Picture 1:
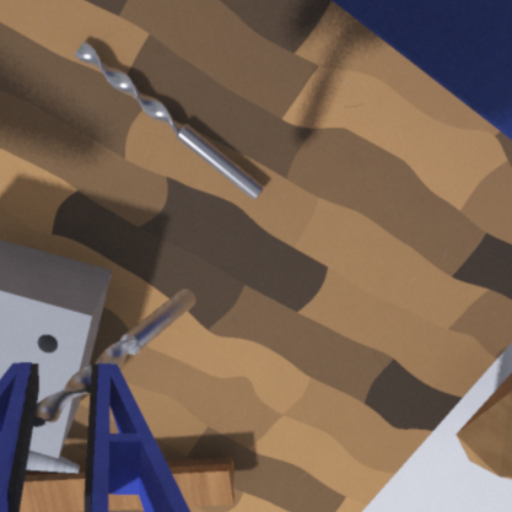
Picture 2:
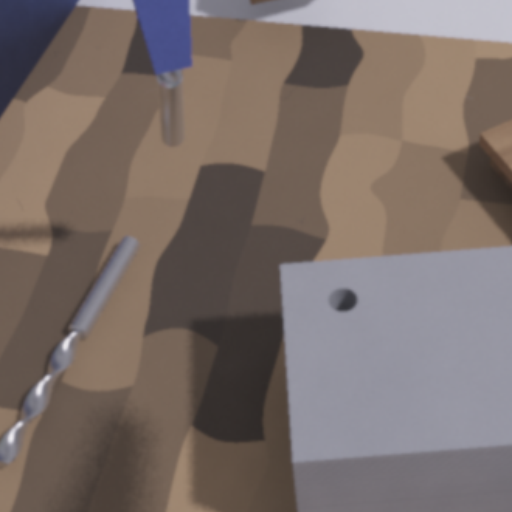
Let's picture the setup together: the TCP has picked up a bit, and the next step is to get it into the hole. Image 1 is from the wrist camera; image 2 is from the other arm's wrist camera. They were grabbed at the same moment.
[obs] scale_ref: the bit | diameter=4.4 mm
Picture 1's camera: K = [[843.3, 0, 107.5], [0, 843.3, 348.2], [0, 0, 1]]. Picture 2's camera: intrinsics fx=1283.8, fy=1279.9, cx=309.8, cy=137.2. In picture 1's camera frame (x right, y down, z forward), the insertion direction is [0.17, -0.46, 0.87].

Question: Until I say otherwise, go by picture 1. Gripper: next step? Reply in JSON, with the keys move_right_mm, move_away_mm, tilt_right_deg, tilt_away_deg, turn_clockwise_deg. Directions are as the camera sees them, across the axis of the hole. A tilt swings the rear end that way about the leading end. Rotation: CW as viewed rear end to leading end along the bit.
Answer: {"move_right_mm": -26.3, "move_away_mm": 31.7, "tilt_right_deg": 20, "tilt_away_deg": -8, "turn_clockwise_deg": 0}
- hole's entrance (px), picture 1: [47, 343]
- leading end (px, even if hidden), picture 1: [187, 297]
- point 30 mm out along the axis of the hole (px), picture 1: [15, 405]
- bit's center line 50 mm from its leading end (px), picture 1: [57, 403]
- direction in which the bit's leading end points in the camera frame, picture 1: [0.52, -0.41, 0.75]
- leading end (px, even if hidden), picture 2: [172, 137]
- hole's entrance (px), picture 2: [342, 299]
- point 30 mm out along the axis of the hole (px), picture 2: [338, 186]
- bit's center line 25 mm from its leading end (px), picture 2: [169, 76]
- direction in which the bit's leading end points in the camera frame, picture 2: [-0.08, 0.41, 0.91]
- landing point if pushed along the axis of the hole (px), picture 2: [181, 189]
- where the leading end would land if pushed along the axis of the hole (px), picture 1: [192, 272]
